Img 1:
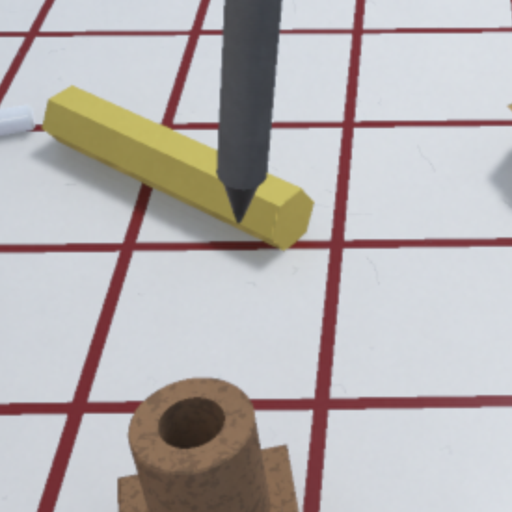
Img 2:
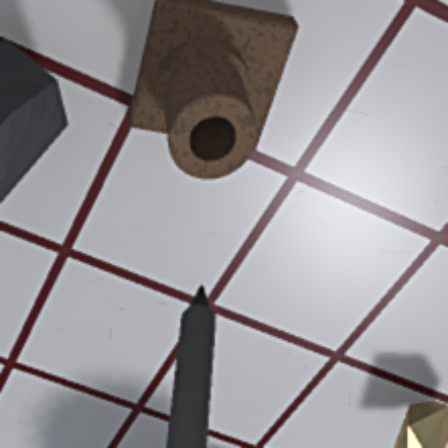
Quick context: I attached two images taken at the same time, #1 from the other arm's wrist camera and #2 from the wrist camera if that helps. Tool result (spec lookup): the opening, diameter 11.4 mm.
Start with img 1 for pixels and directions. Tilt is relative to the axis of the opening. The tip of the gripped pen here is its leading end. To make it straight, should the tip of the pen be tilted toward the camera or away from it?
The tip should be tilted 6° toward the camera.
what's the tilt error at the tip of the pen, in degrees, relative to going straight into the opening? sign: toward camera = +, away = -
-6°
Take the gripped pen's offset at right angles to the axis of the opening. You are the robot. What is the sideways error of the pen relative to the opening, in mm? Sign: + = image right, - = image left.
+13.2 mm
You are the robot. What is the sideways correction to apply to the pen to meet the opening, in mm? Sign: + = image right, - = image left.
-13.2 mm
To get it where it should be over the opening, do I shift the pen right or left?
left
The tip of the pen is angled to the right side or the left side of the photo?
It is angled to the left side.
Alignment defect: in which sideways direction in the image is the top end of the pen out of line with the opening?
Right
